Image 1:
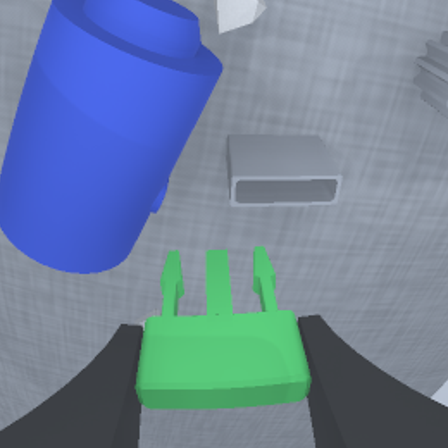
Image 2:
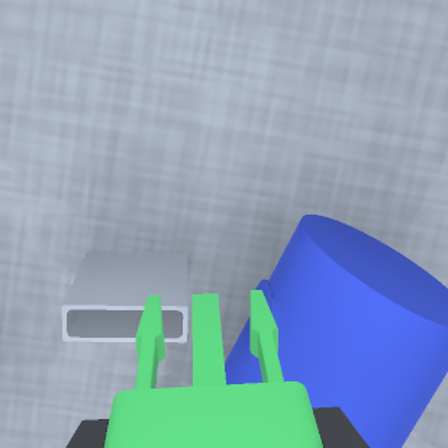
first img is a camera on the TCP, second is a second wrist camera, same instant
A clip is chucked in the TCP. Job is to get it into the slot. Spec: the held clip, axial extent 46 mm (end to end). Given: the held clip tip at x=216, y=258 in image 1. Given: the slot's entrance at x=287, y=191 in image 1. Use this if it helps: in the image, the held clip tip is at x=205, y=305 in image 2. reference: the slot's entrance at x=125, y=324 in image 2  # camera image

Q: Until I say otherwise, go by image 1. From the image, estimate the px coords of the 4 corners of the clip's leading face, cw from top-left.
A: x=168, y=250, x=264, y=245, x=263, y=264, x=170, y=269
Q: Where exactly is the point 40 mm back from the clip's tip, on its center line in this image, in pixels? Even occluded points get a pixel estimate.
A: x=222, y=374
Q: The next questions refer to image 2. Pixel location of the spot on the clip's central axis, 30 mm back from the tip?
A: x=211, y=426
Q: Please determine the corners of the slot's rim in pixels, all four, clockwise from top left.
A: x=66, y=309, x=183, y=310, x=182, y=338, x=67, y=337
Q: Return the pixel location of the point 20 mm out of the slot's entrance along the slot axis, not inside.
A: x=112, y=382
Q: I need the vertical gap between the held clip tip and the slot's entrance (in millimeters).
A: 13 mm
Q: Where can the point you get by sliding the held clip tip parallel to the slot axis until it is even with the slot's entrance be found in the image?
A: x=203, y=275
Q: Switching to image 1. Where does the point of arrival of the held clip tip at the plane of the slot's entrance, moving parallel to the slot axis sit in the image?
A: x=215, y=229
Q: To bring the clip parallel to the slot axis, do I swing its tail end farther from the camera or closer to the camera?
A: Farther
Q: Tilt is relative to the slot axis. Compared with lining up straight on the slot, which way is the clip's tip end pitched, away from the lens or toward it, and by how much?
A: Away from the lens, 4°
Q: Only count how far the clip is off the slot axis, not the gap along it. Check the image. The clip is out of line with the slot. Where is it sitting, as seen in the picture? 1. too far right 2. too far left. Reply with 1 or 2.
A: 2
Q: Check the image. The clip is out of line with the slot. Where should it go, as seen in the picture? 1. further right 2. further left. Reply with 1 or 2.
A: 1
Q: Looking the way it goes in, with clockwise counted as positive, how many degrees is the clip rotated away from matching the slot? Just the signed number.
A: -4
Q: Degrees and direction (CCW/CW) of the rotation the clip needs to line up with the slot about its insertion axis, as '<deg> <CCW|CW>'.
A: 4 CW
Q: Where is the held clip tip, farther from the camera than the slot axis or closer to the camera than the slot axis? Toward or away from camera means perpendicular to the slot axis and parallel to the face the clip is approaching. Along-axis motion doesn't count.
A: Farther
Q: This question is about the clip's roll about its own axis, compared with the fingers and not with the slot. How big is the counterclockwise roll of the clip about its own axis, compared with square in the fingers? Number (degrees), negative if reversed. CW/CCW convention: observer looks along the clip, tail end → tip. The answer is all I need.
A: 0
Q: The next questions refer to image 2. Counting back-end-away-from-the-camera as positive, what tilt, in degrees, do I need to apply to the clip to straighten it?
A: -4 degrees
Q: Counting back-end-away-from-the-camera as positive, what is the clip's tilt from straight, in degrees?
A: 4 degrees
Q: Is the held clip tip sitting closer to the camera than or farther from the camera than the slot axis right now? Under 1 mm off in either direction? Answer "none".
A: Closer
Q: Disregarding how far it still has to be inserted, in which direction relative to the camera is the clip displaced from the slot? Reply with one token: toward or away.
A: toward
